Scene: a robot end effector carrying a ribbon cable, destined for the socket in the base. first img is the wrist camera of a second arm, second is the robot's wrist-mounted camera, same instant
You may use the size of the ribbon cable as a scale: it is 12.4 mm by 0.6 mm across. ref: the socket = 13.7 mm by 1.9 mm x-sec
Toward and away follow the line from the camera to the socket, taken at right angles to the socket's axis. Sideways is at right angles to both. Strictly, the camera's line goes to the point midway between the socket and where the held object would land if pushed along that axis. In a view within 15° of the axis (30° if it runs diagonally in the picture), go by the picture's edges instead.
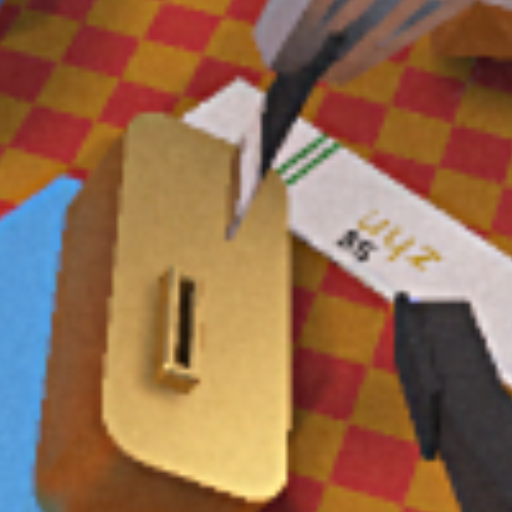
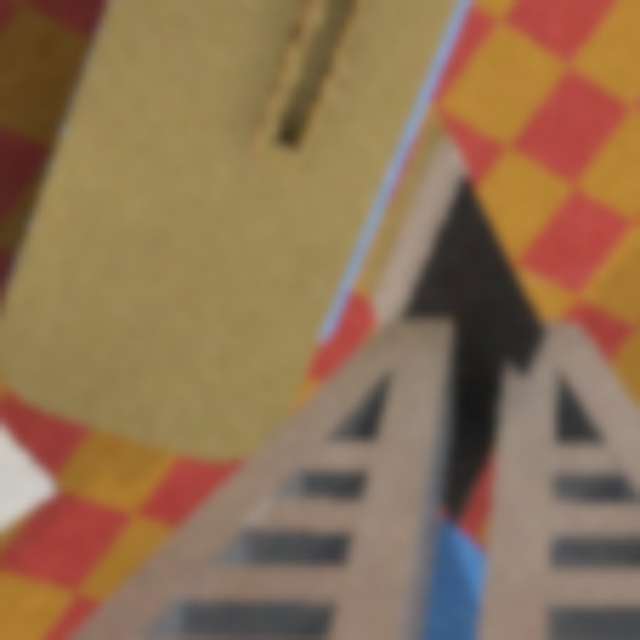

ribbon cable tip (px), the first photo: [230, 198]
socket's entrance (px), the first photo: [186, 321]
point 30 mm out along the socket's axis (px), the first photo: [318, 171]
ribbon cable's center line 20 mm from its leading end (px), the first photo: [296, 76]
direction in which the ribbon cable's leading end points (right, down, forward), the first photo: [-0.31, 0.64, 0.70]
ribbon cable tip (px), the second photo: [400, 195]
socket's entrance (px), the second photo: [315, 69]
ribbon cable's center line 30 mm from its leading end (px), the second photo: [498, 431]
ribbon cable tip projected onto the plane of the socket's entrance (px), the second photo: [399, 87]
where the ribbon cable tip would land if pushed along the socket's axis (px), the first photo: [137, 308]
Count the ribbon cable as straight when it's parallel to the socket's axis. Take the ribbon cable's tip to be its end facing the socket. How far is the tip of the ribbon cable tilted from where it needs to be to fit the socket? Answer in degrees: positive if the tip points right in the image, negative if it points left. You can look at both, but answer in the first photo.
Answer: +8°
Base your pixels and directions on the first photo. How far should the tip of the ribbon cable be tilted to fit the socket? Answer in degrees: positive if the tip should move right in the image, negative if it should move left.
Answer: -8°
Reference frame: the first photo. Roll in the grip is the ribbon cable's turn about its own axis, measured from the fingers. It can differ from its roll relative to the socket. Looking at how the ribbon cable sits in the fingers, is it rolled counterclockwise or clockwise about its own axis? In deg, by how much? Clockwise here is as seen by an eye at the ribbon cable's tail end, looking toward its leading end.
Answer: clockwise, 24°
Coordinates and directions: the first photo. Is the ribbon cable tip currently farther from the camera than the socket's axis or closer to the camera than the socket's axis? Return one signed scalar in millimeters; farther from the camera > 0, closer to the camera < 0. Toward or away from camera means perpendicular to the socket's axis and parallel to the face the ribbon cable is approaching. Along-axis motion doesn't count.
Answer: -4
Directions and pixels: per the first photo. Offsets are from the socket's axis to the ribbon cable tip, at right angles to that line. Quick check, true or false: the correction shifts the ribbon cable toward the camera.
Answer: False
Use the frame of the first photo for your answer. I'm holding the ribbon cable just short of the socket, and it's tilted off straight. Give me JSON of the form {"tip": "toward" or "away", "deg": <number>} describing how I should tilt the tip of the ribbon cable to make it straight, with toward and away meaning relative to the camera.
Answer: {"tip": "toward", "deg": 6}
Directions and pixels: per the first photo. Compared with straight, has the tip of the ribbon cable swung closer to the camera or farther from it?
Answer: farther
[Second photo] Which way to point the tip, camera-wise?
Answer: Away from the camera.
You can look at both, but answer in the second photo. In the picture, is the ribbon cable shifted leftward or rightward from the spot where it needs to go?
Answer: It's shifted rightward.
